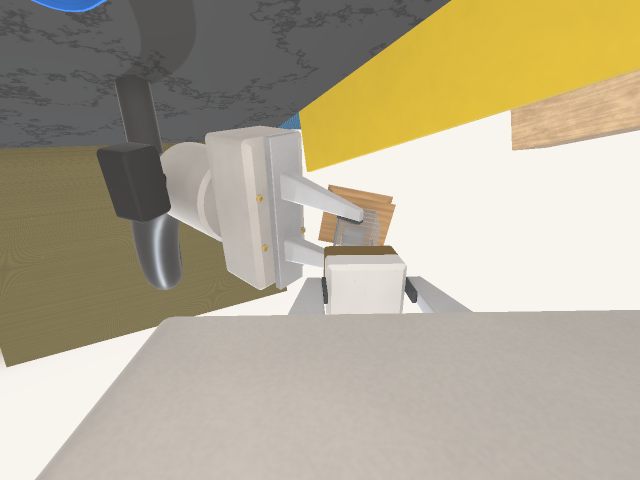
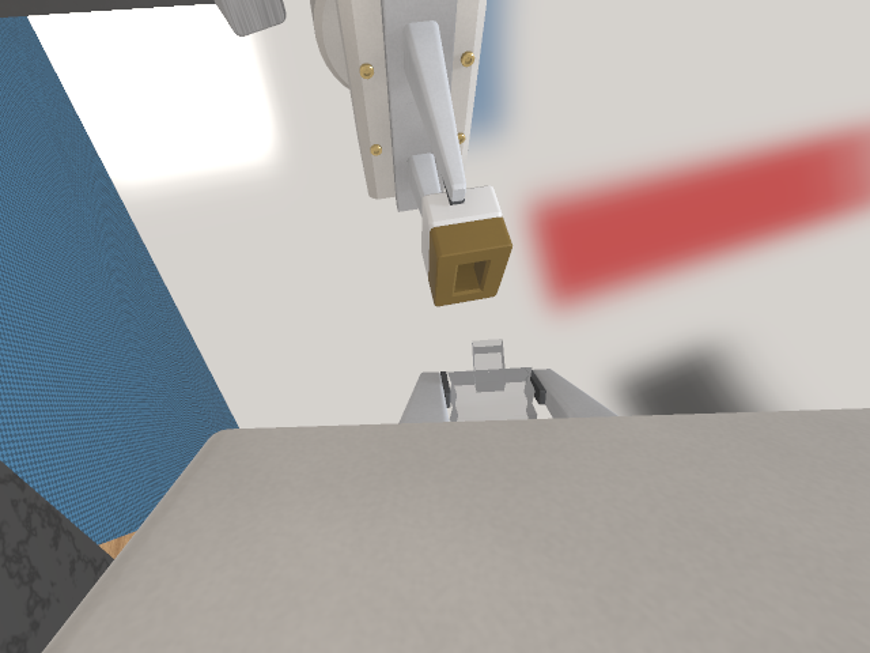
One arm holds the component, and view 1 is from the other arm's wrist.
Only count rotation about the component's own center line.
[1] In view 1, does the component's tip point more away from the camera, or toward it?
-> Toward

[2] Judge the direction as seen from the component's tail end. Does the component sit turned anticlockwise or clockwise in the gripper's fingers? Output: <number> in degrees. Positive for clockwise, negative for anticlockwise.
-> -9.7
